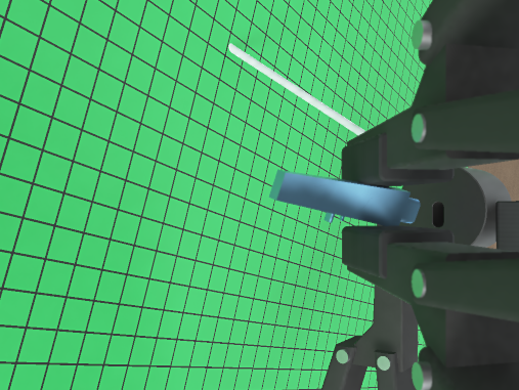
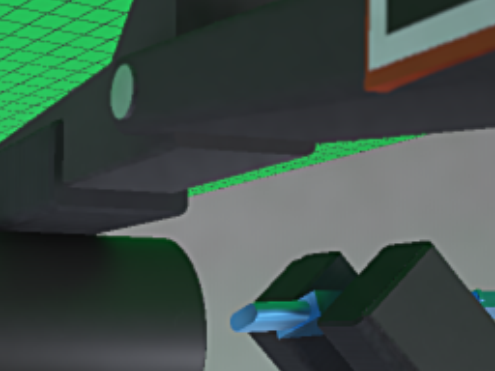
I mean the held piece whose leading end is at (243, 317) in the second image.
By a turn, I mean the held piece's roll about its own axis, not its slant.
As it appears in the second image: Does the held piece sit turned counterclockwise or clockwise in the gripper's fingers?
counterclockwise
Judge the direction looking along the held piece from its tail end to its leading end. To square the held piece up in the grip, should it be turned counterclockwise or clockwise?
counterclockwise
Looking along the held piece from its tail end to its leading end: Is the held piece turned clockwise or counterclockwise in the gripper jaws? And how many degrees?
clockwise, 19°
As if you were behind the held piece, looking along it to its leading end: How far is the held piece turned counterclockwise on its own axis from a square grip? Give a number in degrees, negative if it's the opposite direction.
-19
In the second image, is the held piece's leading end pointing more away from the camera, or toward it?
toward
